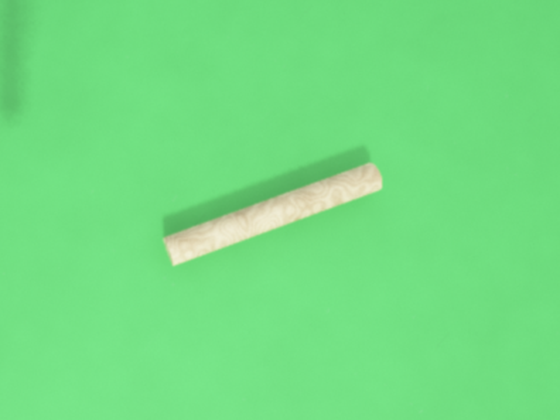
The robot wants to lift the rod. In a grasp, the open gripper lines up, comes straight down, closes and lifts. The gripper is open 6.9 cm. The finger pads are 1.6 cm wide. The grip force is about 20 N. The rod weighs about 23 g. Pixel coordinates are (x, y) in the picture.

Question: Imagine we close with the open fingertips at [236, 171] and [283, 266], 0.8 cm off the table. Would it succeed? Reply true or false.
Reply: true
